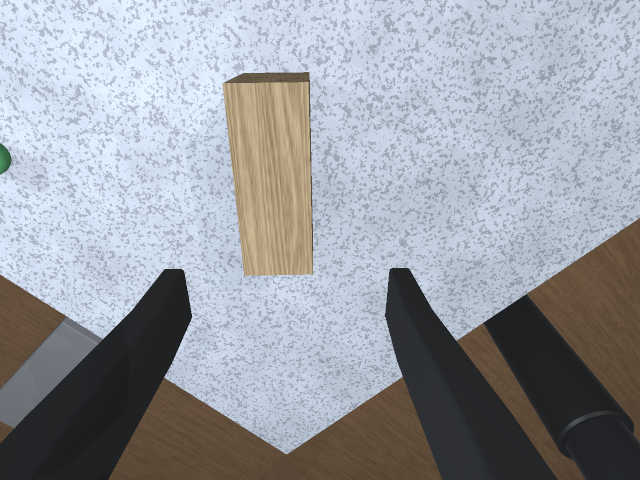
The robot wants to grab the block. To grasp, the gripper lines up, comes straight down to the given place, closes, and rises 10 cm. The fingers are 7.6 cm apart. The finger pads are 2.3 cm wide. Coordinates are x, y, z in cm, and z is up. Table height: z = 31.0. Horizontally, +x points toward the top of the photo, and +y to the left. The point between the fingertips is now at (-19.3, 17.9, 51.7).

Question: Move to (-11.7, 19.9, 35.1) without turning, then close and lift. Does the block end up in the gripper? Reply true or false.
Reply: false

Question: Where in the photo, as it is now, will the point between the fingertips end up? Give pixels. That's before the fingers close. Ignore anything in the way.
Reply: (268, 58)

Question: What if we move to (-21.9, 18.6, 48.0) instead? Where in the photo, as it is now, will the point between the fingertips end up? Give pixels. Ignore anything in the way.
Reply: (280, 295)

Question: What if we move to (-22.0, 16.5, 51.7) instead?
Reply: (325, 348)

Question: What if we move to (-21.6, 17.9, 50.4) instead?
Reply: (291, 319)

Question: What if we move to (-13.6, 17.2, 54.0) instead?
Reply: (301, 168)
